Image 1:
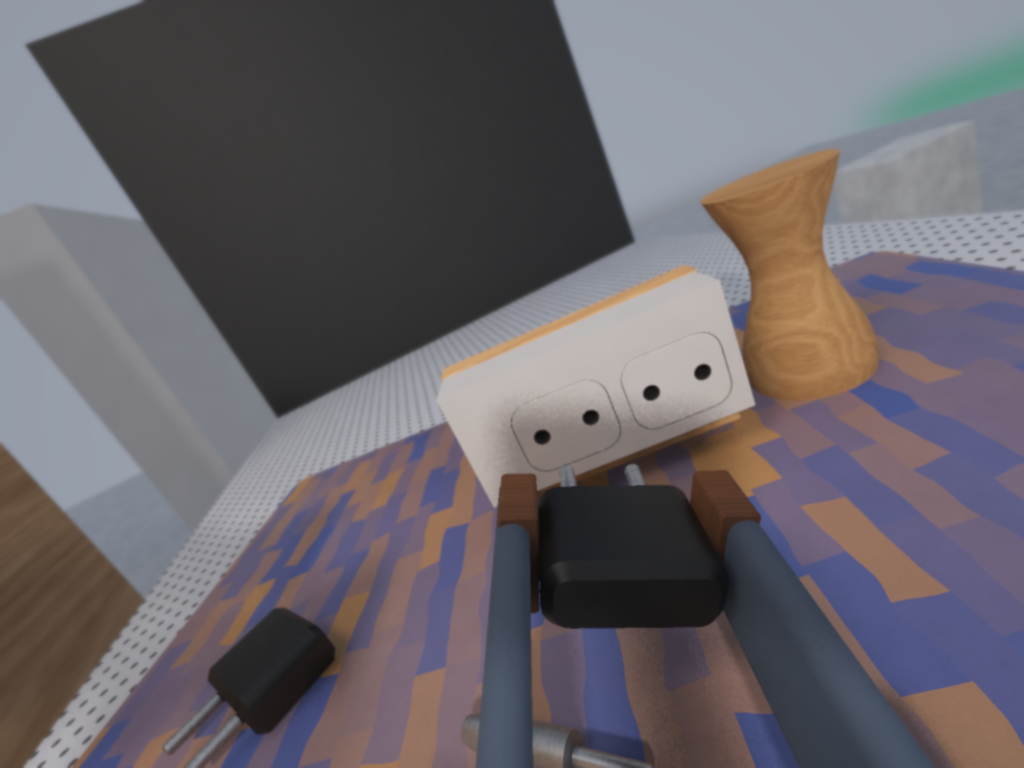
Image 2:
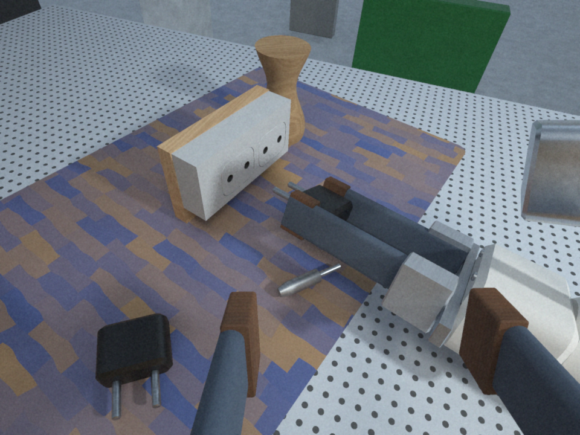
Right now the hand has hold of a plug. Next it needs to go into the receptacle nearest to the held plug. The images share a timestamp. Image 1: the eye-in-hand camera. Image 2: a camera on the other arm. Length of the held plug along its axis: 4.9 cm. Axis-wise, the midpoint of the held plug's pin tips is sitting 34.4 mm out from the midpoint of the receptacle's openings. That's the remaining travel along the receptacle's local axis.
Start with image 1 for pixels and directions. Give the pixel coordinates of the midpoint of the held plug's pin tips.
x=599, y=470
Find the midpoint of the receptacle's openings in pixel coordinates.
x=566, y=427
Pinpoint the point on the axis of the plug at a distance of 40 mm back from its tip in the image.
x=626, y=571
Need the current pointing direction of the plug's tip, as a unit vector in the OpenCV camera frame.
[0.01, -0.35, 0.94]
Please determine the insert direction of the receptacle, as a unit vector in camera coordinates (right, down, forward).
[-0.03, -0.34, 0.94]
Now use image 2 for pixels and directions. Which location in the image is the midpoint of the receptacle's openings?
x=238, y=171
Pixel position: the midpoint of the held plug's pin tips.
x=281, y=186
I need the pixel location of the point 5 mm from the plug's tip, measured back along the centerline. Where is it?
x=287, y=189
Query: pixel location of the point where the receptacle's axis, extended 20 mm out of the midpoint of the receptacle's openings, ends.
x=260, y=182
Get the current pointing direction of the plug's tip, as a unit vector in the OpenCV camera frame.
[-0.80, -0.47, 0.38]
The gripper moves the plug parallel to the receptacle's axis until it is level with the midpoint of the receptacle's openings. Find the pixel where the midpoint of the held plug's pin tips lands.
x=243, y=167
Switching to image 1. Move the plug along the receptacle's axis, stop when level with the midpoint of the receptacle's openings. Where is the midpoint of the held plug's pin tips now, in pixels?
x=580, y=420
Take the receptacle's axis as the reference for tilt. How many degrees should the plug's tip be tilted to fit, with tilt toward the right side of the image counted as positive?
-2.7°
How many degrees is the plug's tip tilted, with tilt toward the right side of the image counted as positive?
2.7°
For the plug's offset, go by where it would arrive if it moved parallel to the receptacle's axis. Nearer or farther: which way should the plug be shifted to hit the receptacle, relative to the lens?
Farther
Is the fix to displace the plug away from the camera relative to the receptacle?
Yes
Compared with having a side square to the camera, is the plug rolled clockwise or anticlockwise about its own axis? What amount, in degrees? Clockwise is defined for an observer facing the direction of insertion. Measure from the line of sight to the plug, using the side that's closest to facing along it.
Clockwise, 15.3°
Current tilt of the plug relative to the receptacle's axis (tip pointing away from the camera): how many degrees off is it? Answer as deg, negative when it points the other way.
-0.1
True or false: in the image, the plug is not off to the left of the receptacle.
True
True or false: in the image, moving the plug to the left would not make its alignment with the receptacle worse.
True
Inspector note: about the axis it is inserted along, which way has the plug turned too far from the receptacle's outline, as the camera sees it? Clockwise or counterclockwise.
clockwise
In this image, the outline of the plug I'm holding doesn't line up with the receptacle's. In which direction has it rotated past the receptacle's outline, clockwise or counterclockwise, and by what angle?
Clockwise, 22.1°.
